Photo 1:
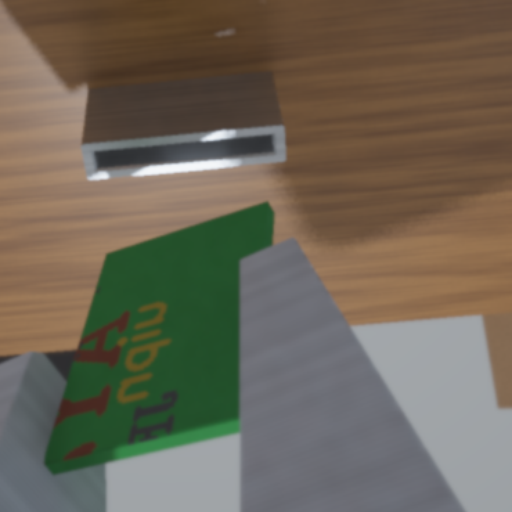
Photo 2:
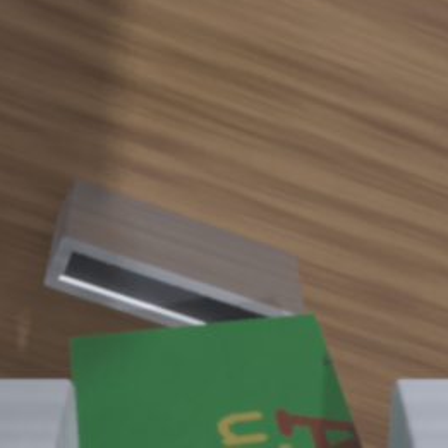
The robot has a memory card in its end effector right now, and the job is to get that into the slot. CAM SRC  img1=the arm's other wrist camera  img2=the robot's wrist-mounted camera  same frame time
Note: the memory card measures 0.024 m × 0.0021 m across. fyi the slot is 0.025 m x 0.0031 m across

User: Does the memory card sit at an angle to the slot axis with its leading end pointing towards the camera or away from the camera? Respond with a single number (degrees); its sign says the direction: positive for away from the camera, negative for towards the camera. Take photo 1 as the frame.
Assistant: 2
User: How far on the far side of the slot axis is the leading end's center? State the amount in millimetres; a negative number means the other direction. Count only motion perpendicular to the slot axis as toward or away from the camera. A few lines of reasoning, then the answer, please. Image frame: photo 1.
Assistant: Photo 1: leading end at (188, 232), slot at (184, 153)
Photo 2: leading end at (193, 332), slot at (176, 301)
Let g be the gap along the axis, d the offset away from photo 1's camera, and s the offset to the right in photo 1
s ≈ 0.1 mm
In photo 1 it looks 10.3 mm out along the axis: 0.61 g + 0.79 d = 10.3
In photo 2 it looks 2.9 mm out along the axis: 0.53 g - 0.77 d - 0.36 s = 2.9
Solving: g = 11.5 mm, d = 4.1 mm
Final answer: 4.1
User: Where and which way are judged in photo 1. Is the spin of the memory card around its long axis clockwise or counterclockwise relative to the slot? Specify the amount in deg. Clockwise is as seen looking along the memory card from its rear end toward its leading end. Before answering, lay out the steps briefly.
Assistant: Across its leading end, its midline runs from (110, 257) to (271, 205)
Matched to the slot, that would run from (98, 231) to (280, 234)
So it's rolled about 23° counterclockwise
Final answer: Counterclockwise, 23°
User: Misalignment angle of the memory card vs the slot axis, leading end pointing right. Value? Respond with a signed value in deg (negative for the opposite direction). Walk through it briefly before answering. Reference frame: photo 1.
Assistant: Leading end at (188, 232)
30 mm back along its center line: (149, 430)
If it were straight, that would be at (197, 439)
The difference has a component of 46.9 px left
At about 9.9 px/mm, that's 46.9 / 9.9 = 4.7 mm
Its rear end leans asin(4.7 / 30) = 9° that way, so its leading end points right
Final answer: 9
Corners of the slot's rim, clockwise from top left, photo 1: (93, 152), (273, 135), (274, 153), (96, 170)
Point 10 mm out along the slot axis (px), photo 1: (186, 200)
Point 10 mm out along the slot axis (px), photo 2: (176, 356)
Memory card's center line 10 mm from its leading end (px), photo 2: (208, 404)
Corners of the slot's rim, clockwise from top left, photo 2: (71, 252), (289, 326), (277, 349), (61, 277)
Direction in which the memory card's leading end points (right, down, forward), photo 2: [-0.16, -0.42, 0.89]
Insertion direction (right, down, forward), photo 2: [-0.04, -0.33, 0.94]
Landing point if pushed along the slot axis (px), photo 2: (192, 271)
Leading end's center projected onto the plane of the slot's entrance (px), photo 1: (185, 176)
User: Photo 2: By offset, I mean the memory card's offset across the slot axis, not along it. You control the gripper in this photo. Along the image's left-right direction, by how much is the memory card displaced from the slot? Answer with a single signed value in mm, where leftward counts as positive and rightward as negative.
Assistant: -1.7 mm
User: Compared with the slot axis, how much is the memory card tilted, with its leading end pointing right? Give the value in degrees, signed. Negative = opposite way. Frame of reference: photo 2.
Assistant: -7
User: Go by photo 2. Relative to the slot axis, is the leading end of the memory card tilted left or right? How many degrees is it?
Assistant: Left, 7°
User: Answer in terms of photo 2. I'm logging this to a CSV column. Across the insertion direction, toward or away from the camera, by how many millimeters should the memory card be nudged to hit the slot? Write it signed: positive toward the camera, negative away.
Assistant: -3.8
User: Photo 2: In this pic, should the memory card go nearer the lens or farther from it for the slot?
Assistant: Farther
